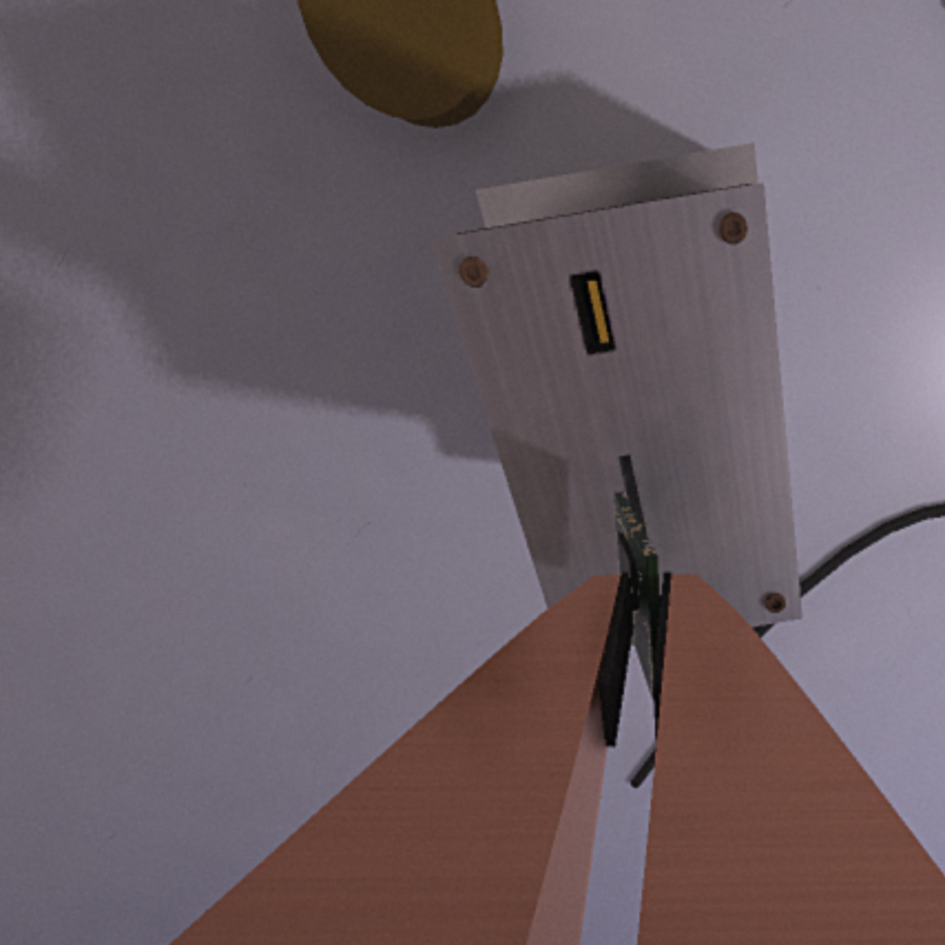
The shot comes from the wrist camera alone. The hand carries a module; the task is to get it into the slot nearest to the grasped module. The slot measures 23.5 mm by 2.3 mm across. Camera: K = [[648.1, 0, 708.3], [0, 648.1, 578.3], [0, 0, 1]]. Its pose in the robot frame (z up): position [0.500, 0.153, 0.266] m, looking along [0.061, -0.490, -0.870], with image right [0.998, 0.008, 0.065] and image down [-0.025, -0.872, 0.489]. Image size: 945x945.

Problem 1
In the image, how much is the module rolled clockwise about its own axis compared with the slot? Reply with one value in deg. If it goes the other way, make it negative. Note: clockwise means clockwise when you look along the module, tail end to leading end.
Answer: 8.3
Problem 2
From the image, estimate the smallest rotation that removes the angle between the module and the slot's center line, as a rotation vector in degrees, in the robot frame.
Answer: [7, -11, 0]
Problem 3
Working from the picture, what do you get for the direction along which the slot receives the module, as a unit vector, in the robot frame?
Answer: [0.00, 0.00, -1.00]
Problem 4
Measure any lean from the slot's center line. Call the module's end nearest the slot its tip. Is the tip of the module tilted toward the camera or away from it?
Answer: away
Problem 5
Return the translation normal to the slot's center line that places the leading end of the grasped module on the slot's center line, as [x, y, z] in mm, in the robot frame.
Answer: [2.3, 3.2, 0.0]
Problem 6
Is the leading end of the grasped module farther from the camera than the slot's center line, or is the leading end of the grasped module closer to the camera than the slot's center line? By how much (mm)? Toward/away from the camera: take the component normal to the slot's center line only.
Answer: Farther, 3.4 mm
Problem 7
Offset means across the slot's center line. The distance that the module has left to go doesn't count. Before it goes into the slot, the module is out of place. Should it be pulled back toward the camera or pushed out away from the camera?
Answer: Pulled back
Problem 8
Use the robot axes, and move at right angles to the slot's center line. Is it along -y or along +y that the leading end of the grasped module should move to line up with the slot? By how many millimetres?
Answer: +y, 3.2 mm
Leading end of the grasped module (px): (622, 553)
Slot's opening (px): (636, 513)
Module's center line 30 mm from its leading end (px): (652, 624)
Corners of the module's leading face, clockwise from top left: (613, 492), (622, 491), (631, 609), (622, 610)
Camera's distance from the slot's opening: 12.7 cm
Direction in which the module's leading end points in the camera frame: [-0.26, -0.37, 0.89]
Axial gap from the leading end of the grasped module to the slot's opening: 10.7 mm
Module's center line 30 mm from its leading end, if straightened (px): (612, 649)
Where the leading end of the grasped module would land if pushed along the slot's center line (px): (625, 528)
